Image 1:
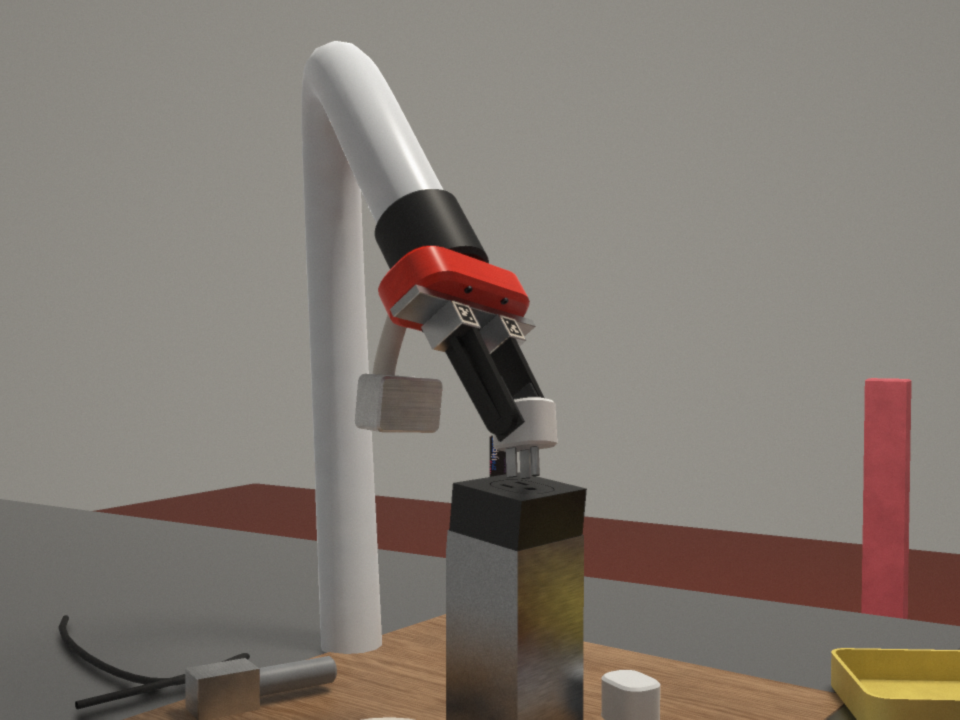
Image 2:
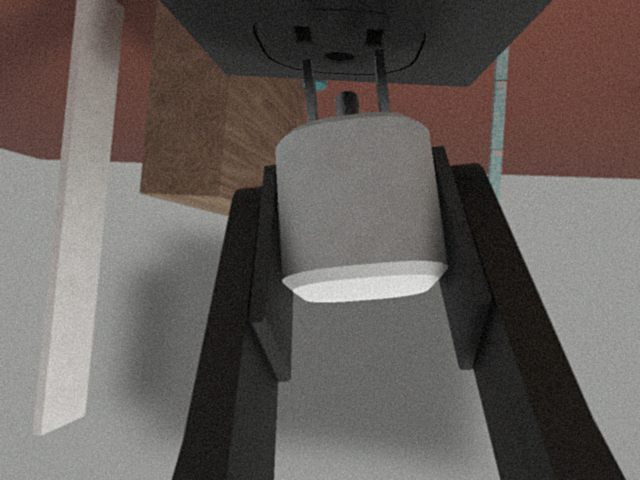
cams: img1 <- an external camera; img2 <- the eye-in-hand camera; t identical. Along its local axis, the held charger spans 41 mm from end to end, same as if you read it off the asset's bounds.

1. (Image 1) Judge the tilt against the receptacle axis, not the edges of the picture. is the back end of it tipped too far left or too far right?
left

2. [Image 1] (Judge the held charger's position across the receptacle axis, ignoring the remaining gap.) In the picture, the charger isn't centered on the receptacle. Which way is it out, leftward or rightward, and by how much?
Rightward, 2.2 mm

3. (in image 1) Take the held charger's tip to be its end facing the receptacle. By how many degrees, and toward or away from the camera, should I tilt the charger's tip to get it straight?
18 degrees, away from the camera.

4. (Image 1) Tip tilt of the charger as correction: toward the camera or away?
As correction, the tip should be tilted 18° away from the camera.

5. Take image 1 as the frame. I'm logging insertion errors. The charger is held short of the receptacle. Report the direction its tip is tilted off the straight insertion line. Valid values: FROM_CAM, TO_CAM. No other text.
TO_CAM
